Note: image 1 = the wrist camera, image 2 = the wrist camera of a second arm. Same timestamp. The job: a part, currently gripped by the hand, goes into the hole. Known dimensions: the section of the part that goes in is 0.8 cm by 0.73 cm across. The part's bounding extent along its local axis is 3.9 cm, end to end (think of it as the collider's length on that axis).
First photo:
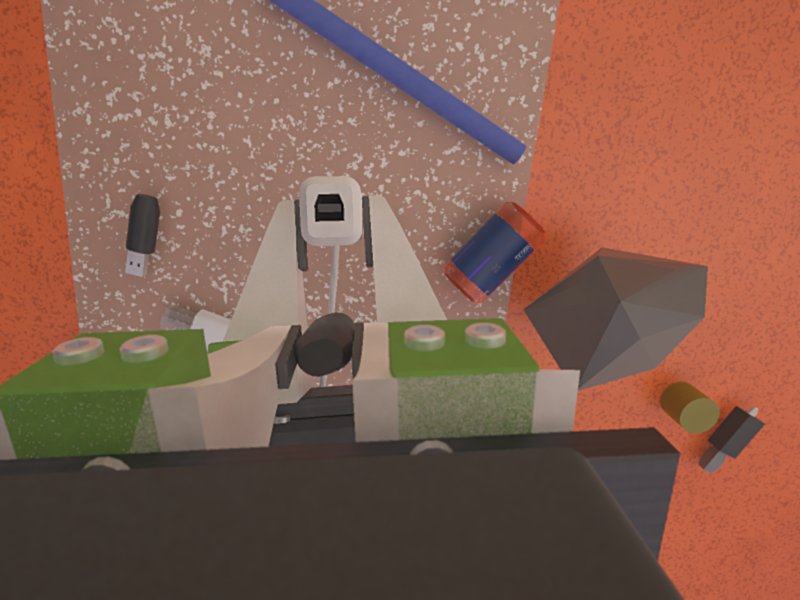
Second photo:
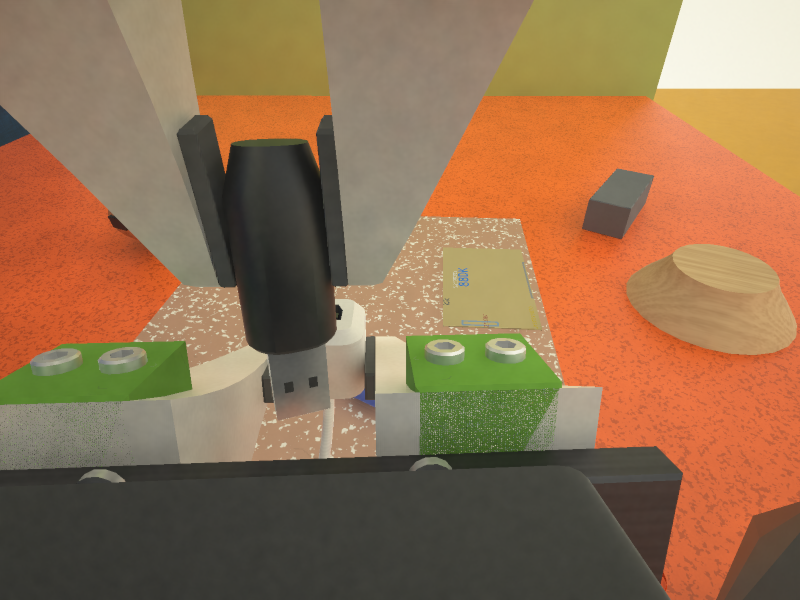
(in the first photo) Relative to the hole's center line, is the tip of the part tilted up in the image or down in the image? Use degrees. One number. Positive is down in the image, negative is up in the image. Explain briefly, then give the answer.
Tip at (336, 325)
30 mm back along its center line: (325, 348)
If it were straight, that would be at (325, 348)
The difference has a component of 0.0 px up in the image
At about 4.4 px/mm, that's 0.0 / 4.4 = 0.0 mm
Its tail end leans asin(0.0 / 30) = 0° that way
So: 0
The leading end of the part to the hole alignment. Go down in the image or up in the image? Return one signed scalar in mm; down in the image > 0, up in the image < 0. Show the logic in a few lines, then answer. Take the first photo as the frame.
Tip at (336, 325), hole at (329, 207)
Gap along the axis ≈ 1.5 mm
Pushed straight in, it lands at (336, 324)
Its miss has a component of 117.1 px down in the image
Scale that way ≈ 3.49 px/mm
Offset = 117.1 / 3.49 = 33.6 mm
So: -33.6
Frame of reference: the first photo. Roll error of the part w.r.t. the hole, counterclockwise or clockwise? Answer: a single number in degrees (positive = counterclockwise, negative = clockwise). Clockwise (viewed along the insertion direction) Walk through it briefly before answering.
Across its tip, its midline runs from (331, 313) to (340, 337)
Matched to the hole, that would run from (335, 313) to (336, 338)
So it's rolled about 20° counterclockwise
So: 20
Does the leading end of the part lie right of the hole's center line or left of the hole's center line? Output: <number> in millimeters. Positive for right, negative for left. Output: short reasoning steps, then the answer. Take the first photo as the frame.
Tip at (336, 325), hole at (329, 207)
Gap along the axis ≈ 1.5 mm
Pushed straight in, it lands at (336, 324)
Its miss has a component of 5.3 px right
Scale that way ≈ 3.51 px/mm
Offset = 5.3 / 3.51 = 1.5 mm
So: 1.5
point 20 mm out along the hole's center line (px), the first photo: (321, 200)
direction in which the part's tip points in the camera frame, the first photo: [-0.06, -0.11, 0.99]
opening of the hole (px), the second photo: (323, 312)
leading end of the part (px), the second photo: (300, 401)
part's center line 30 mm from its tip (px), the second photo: (278, 214)
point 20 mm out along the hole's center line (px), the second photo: (316, 225)
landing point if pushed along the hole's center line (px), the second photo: (301, 408)
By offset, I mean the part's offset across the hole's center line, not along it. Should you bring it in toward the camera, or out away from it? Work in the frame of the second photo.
Out away from it
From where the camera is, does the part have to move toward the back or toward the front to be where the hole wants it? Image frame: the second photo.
back
